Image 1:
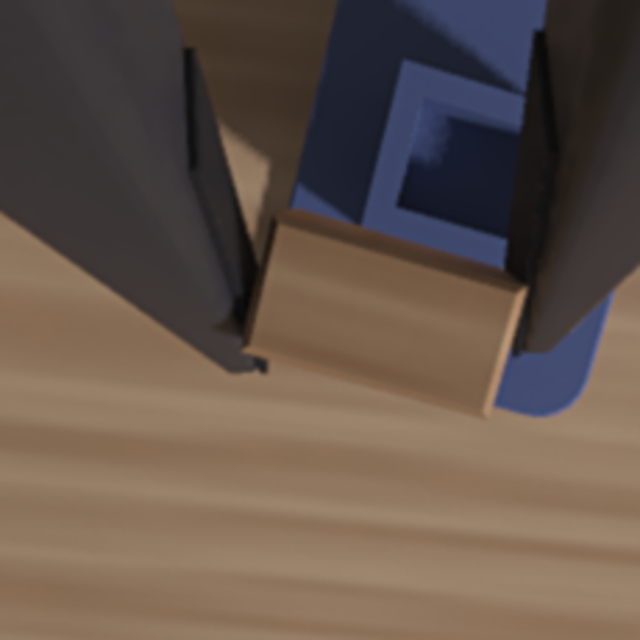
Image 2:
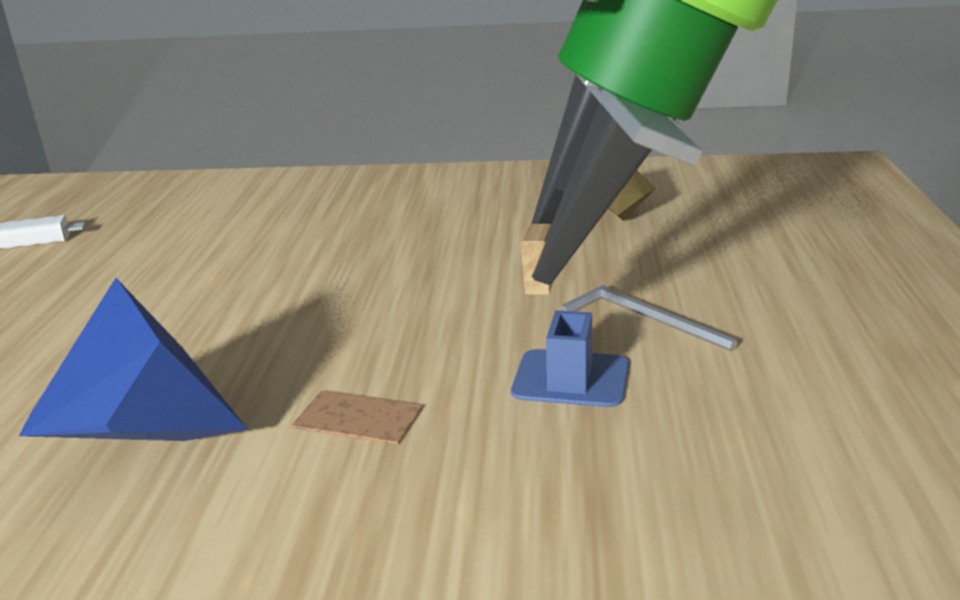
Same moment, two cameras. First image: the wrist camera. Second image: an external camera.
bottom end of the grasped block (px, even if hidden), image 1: (386, 293)
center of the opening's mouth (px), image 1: (503, 180)
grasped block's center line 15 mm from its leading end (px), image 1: (384, 308)
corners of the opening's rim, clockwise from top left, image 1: (423, 96), (612, 154), (581, 262), (395, 207)
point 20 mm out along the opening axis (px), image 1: (523, 166)
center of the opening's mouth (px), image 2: (569, 325)
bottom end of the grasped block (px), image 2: (541, 285)
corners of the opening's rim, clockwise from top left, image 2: (560, 313), (585, 314), (579, 337), (553, 335)
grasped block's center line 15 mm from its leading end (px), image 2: (538, 253)
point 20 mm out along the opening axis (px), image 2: (569, 282)
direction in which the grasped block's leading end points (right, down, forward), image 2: [0.10, 0.88, 0.46]
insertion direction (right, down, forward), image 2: [0.05, 0.89, 0.46]
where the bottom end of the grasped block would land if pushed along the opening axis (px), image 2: (541, 313)
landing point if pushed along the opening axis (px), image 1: (387, 290)

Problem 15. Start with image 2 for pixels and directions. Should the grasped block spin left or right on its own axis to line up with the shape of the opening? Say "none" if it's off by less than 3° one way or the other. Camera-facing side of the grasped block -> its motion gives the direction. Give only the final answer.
none

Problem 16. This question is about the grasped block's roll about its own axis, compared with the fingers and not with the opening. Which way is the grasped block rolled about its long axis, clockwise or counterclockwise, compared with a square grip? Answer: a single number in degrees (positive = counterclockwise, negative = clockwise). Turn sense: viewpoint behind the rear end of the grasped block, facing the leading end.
-19

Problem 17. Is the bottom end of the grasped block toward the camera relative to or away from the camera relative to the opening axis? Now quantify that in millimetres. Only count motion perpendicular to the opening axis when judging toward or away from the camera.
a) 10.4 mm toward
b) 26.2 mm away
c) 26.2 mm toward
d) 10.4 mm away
d

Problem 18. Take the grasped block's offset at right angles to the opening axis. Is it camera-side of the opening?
No.

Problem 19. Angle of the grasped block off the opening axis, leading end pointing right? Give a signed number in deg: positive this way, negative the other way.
+3

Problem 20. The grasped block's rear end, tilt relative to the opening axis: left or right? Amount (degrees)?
3° left
